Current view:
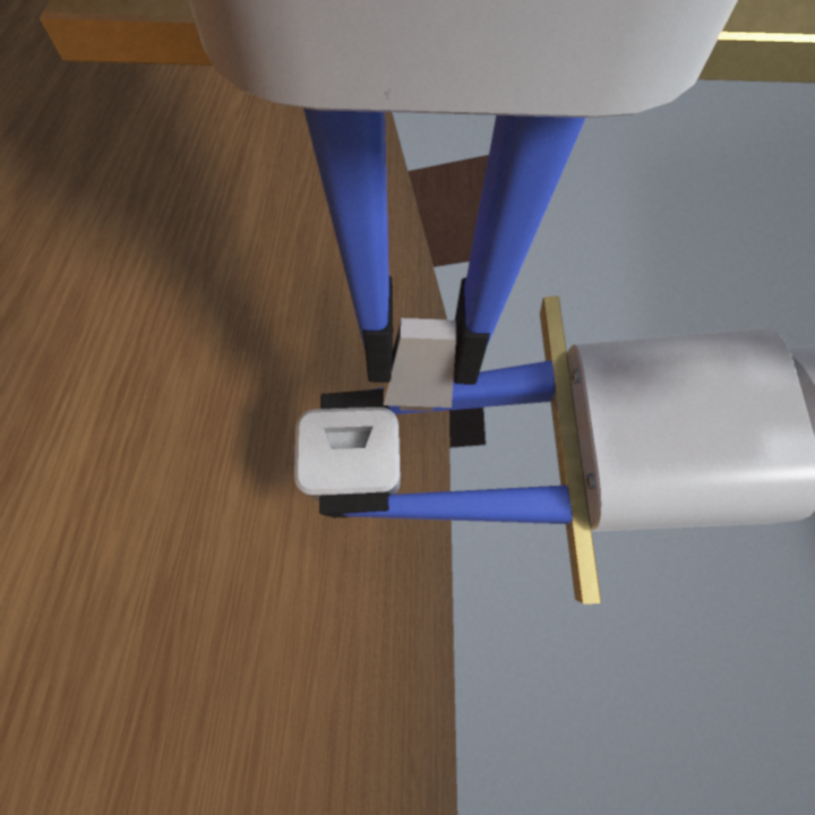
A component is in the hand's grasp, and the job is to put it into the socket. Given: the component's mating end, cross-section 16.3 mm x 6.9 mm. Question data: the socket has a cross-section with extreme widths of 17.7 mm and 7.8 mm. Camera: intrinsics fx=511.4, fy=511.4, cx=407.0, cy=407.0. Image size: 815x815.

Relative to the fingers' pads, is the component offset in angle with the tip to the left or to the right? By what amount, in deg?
1 degree left

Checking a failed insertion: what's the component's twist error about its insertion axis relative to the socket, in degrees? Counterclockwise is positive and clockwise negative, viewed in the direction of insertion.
-3°

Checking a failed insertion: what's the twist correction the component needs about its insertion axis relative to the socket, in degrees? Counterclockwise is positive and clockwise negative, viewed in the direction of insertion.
3°

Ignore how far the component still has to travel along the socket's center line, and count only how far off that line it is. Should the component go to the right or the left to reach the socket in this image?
The left

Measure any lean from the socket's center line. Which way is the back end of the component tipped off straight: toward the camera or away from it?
The back end is tipped away from the camera.

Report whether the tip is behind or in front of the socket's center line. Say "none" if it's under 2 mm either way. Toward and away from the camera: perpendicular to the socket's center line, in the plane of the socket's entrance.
Behind

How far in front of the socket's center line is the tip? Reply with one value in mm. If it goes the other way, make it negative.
-7
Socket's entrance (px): (348, 437)
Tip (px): (416, 401)
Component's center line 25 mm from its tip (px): (421, 372)
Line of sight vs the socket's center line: 15 degrees

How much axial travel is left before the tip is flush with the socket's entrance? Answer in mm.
Can't tell exactly from nearly end-on: about 4 to 23 mm. A side view would help.
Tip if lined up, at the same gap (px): (346, 432)
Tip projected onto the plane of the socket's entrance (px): (415, 407)
